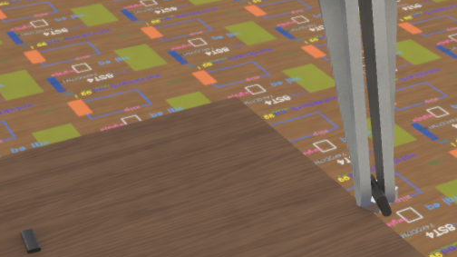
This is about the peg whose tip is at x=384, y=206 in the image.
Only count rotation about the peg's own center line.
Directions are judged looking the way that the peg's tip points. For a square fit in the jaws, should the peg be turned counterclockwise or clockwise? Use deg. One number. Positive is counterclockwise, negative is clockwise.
18

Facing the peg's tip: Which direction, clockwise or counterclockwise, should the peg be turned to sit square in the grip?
Clockwise

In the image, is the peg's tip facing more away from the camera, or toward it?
Toward

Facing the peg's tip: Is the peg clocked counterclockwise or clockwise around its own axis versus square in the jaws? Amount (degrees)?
Counterclockwise, 18°
